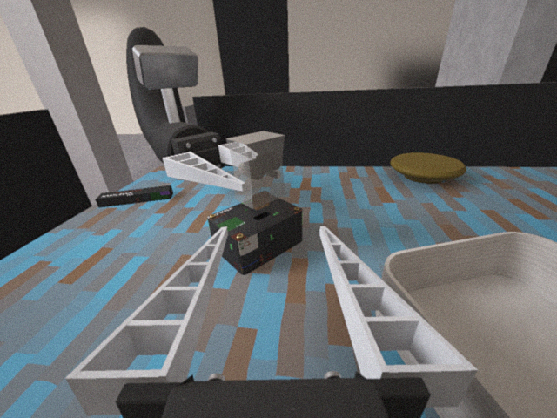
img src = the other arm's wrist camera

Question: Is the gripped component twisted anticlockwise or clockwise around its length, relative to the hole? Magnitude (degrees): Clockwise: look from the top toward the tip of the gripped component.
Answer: Can't tell exactly from this view: somewhere between 20° clockwise and 10° anticlockwise. I'd look again from closer, or from another side.
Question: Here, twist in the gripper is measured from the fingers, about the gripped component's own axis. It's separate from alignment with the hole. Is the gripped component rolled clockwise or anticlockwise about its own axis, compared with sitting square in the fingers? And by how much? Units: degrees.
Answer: Hard to tell from this view: somewhere between 15° clockwise and 14° anticlockwise. A closer look or another angle would help.
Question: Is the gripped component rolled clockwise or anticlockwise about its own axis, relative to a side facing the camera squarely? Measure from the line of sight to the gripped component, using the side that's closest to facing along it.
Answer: Anticlockwise
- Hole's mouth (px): [262, 215]
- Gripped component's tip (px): [261, 206]
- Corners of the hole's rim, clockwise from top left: [252, 217], [266, 211], [272, 214], [257, 220]
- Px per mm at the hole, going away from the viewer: 0.5
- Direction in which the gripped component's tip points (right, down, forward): [0.05, 0.88, 0.47]
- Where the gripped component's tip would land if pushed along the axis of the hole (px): [262, 215]
